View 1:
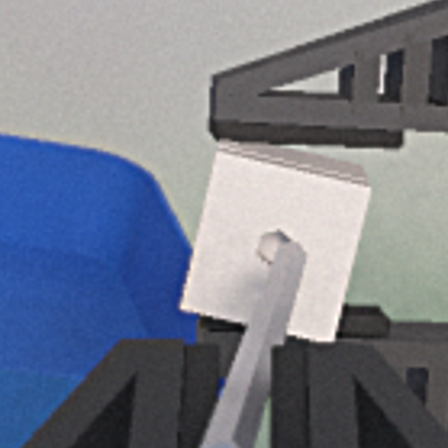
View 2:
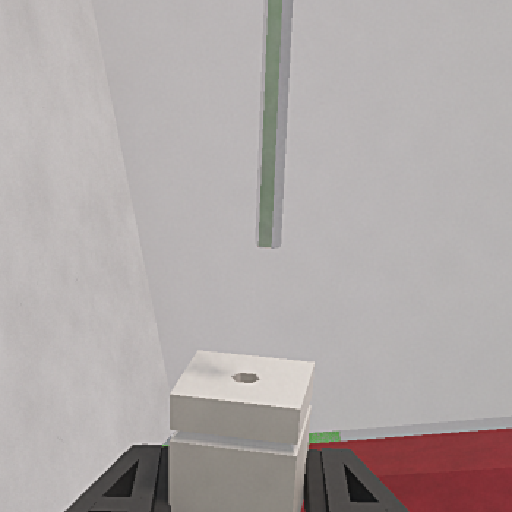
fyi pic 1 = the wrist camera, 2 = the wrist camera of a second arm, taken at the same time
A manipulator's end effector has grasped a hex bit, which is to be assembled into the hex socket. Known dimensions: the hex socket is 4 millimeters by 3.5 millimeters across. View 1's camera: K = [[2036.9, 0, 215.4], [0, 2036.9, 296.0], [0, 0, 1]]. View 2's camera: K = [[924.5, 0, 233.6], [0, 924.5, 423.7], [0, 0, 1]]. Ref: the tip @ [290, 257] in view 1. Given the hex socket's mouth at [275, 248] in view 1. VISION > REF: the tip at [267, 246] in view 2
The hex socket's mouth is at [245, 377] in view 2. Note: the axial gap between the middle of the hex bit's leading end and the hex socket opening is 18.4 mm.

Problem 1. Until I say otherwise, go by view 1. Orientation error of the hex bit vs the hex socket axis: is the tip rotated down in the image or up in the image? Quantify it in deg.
0°

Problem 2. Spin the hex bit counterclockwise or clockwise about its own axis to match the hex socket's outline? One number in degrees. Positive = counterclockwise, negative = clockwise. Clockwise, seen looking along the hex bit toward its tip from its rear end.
6

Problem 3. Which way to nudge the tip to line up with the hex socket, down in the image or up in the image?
Down

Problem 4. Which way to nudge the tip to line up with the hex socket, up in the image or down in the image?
Down

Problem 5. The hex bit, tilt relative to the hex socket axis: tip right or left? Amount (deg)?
Right, 3°
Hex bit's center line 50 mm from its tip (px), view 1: [254, 367]
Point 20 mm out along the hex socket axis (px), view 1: [274, 279]
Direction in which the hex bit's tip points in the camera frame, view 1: [0.09, -0.18, 0.98]
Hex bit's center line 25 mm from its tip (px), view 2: [277, 28]
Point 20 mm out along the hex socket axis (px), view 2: [252, 230]
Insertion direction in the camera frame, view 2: [-0.04, 0.90, 0.43]
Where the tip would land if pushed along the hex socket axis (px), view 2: [260, 382]
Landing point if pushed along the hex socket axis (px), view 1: [289, 230]
